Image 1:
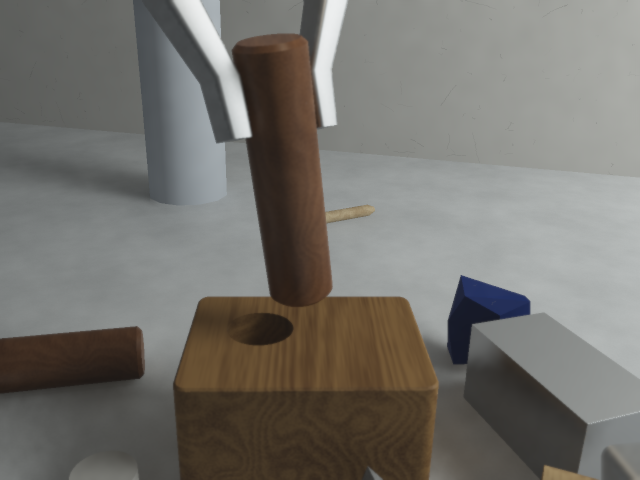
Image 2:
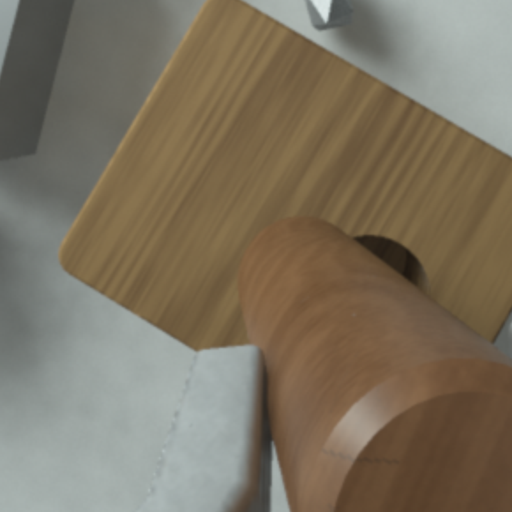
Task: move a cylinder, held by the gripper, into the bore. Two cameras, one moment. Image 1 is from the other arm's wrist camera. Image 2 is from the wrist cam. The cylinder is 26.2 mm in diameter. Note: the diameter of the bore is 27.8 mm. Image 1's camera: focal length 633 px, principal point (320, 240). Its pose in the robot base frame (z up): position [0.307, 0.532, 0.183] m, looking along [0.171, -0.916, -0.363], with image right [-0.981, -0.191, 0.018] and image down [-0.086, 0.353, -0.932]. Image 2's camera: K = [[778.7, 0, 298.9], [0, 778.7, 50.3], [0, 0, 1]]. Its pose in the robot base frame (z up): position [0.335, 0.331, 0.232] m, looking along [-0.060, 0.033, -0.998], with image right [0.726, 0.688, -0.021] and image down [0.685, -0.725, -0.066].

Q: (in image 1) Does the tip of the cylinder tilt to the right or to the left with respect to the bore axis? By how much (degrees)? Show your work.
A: Tip at (301, 292)
50 mm back along its center line: (287, 179)
If it were straight, that would be at (302, 174)
The difference has a component of 15.9 px to the left
At about 2.63 px/mm, that's 15.9 / 2.63 = 6.0 mm
Its rear end leans asin(6.0 / 50) = 7° that way, so its tip points to the right
So: right, 7°
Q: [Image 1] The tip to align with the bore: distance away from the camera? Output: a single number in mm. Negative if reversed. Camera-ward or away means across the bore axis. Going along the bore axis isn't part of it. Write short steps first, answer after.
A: Image 1: tip at (301, 292), bore at (260, 328)
Image 2: tip at (300, 278), bore at (369, 296)
Let g be the gap along the axis, d the offset away from image 1's camera, and s the offset to the right in image 1
s ≈ 17.2 mm
In image 1 it looks 14.2 mm out along the axis: 0.87 g + 0.49 d - 0.02 s = 14.2
In image 2 it looks -12.9 mm across the axis (right is positive): -0.7 d - 0.71 s = -12.9
Solving: g = 16.2 mm, d = 1.0 mm
So: -1.0
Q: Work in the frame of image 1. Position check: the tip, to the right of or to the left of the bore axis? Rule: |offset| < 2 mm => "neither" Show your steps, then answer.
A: Tip at (301, 292), bore at (260, 328)
Gap along the axis ≈ 16.1 mm
Pushed straight in, it lands at (301, 326)
Its miss has a component of 41.0 px to the right
Scale that way ≈ 2.38 px/mm
Offset = 41.0 / 2.38 = 17.2 mm
So: right
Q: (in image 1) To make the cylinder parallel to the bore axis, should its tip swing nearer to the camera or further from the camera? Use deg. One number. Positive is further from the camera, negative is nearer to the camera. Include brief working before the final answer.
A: If it were straight, the cylinder would be seen about 64° from end-on
It's seen about 59° from end-on
Its rear end leans 64 - 59 = 5° nearer to the camera, so its tip points further from the camera
So: -5
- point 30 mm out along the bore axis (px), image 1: (259, 262)
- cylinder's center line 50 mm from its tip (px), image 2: (345, 348)
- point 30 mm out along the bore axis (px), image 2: (380, 336)
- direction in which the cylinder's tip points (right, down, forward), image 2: [-0.13, 0.09, 0.99]
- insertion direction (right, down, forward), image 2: [0.02, 0.07, 1.00]
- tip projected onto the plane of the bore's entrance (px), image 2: (301, 262)
